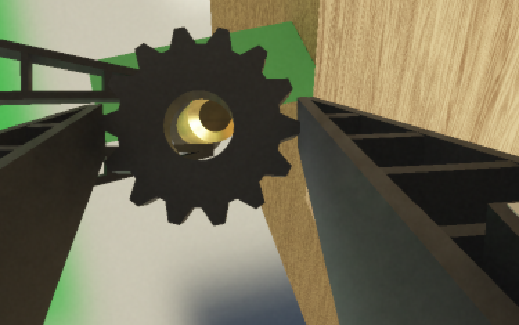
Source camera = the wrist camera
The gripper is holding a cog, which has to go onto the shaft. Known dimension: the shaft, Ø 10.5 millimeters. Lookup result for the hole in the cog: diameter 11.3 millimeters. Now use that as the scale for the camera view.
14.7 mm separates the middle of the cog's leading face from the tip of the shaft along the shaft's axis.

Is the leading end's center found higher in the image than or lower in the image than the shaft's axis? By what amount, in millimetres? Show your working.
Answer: Leading end at (202, 130), shaft at (215, 115)
Gap along the axis ≈ 14.7 mm
Pushed straight on, it lands at (196, 133)
Its miss has a component of 17.8 px toward the bottom of the picture
Scale that way ≈ 5.1 px/mm
Offset = 17.8 / 5.1 = 3.5 mm
=> 3.5 mm lower
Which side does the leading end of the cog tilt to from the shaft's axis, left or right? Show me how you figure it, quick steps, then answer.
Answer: Leading end at (202, 130)
10 mm back along its center line: (199, 125)
If it were straight, that would be at (207, 129)
The difference has a component of 8.0 px left
At about 6.15 px/mm, that's 8.0 / 6.15 = 1.3 mm
Its rear end leans asin(1.3 / 10) = 7° that way, so its leading end points right
=> Right
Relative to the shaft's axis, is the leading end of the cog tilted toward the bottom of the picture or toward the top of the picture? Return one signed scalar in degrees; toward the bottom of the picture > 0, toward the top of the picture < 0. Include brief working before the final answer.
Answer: Leading end at (202, 130)
10 mm back along its center line: (199, 125)
If it were straight, that would be at (207, 129)
The difference has a component of 3.1 px toward the top of the picture
At about 6.17 px/mm, that's 3.1 / 6.17 = 0.5 mm
Its rear end leans asin(0.5 / 10) = 3° that way, so its leading end points toward the bottom of the picture
=> 3
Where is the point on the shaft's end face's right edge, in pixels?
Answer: (231, 115)
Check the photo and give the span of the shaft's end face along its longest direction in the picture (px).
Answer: 33
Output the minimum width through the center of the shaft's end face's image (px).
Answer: 32
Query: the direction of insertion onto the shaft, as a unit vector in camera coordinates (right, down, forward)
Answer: [-0.17, 0.07, 0.98]
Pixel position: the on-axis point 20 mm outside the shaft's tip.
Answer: (226, 109)
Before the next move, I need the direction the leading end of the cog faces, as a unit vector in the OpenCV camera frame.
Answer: [-0.04, 0.12, 0.99]
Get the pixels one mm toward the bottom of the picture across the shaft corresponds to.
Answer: 5.1
